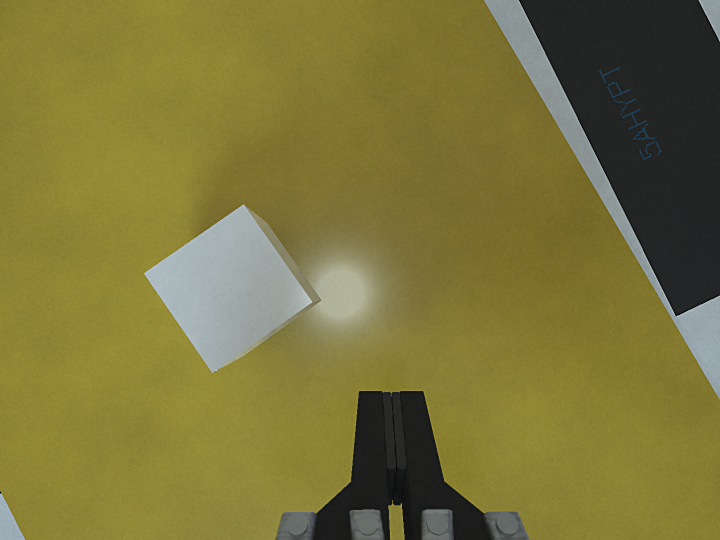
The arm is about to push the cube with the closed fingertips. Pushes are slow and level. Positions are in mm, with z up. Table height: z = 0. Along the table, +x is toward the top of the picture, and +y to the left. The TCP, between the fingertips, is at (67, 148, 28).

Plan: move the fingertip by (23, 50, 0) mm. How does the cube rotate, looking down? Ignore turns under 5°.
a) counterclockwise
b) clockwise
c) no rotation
b

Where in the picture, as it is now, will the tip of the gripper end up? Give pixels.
(222, 333)

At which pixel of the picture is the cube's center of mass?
(243, 288)
